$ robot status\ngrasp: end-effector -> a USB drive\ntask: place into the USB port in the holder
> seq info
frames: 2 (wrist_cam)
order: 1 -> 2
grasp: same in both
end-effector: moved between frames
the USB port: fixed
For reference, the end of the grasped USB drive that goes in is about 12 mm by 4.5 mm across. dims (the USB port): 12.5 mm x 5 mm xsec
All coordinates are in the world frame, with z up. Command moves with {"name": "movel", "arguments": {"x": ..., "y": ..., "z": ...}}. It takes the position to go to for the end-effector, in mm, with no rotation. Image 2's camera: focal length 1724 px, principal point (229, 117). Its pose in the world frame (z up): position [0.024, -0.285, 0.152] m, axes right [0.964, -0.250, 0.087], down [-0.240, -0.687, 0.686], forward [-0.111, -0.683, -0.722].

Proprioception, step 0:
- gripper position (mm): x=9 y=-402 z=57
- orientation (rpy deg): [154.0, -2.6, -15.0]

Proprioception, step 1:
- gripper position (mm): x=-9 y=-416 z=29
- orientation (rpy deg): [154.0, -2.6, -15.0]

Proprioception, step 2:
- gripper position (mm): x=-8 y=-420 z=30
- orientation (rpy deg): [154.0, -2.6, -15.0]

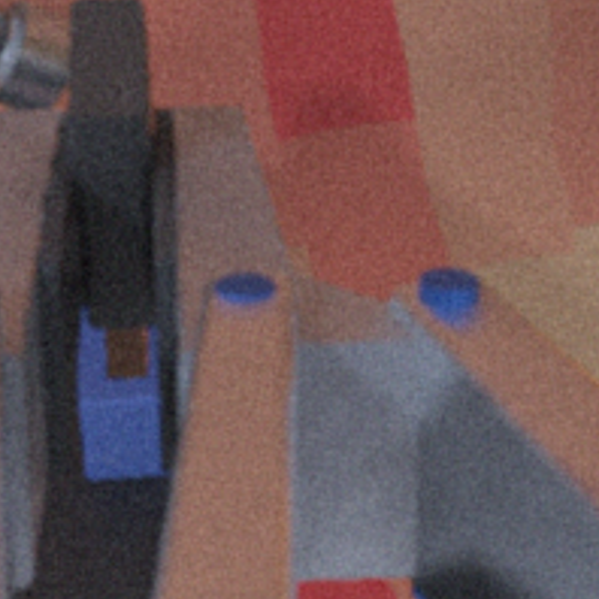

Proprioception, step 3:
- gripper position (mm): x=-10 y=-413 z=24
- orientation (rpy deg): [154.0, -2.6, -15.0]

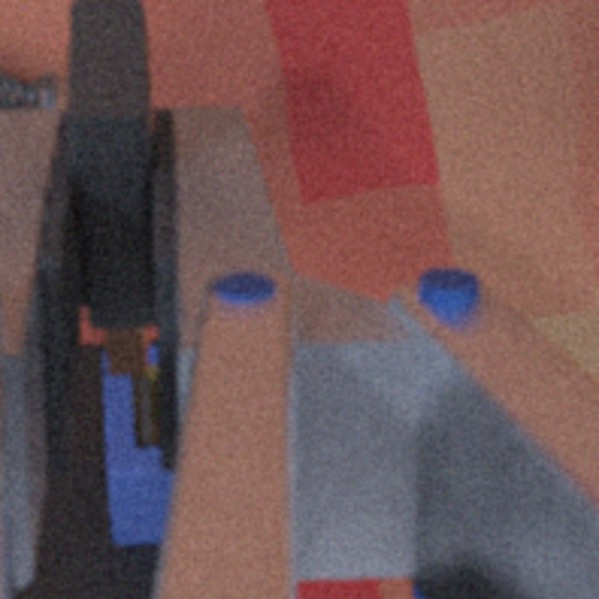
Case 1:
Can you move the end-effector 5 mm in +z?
{"name": "movel", "arguments": {"x": -10, "y": -413, "z": 29}}
